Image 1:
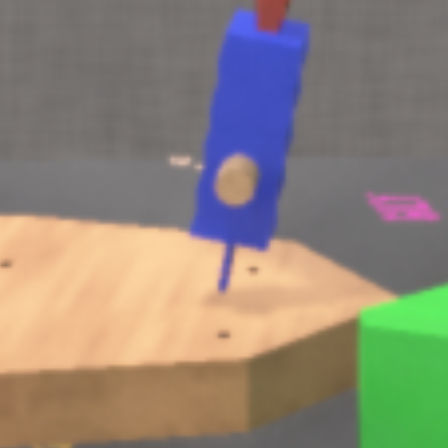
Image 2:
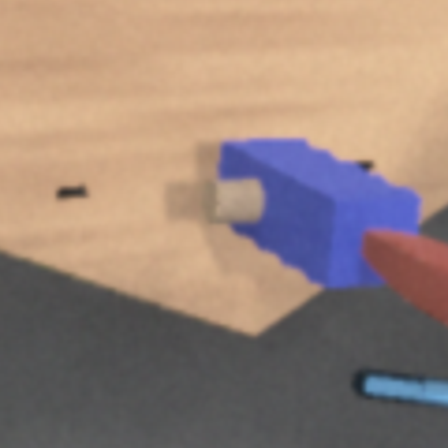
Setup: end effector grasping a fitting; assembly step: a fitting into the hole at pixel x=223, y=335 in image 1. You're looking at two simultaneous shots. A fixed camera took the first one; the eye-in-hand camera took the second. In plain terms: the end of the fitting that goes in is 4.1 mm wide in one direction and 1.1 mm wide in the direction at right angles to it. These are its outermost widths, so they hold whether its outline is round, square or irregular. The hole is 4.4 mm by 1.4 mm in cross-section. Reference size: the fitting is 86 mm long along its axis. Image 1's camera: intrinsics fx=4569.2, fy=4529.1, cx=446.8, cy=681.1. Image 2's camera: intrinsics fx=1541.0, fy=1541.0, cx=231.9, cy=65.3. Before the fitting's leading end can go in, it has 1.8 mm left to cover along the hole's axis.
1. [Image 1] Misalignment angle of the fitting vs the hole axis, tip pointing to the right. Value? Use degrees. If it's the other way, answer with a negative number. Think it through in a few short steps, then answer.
Tip at [223, 287]
30 mm back along its center line: [263, 60]
If it were straight, that would be at [223, 47]
The difference has a component of 39.4 px to the right
At about 8.23 px/mm, that's 39.4 / 8.23 = 4.8 mm
Its tail end leans asin(4.8 / 30) = 9° that way, so its tip points to the left
So: -9
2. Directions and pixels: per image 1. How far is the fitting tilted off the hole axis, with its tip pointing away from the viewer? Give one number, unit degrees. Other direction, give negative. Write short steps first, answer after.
If it were straight, the fitting would be seen about 79° from end-on
It's seen about 69° from end-on
Its tail end leans 79 - 69 = 10° toward the viewer, so its tip points away from the viewer
So: +10
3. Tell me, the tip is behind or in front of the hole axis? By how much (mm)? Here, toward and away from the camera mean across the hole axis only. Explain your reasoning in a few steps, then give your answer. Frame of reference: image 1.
Image 1: tip at [223, 287], hole at [223, 335]
Image 2: tip at [231, 164], hole at [71, 192]
Let g be the gap along the axis, d the offset away from image 1's camera, and s the offset to the right in image 1
s ≈ -0.1 mm
In image 1 it looks 6.0 mm out along the axis: 0.98 g + 0.2 d = 6.0
In image 2 it looks 18.7 mm out along the axis: 0.49 g + 0.83 d + 0.25 s = 18.7
Solving: g = 1.7 mm, d = 21.5 mm
So: Behind, 21.5 mm
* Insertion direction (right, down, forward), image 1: [-0.01, 0.96, 0.27]
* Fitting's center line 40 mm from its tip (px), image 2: [405, 259]
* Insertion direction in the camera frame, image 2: [-0.57, 0.00, 0.82]
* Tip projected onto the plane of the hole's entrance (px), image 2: [223, 163]
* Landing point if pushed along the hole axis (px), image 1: [223, 301]
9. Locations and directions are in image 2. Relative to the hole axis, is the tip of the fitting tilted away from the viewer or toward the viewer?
Away
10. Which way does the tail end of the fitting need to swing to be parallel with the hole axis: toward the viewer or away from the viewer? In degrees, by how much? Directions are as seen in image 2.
Away, 7 degrees
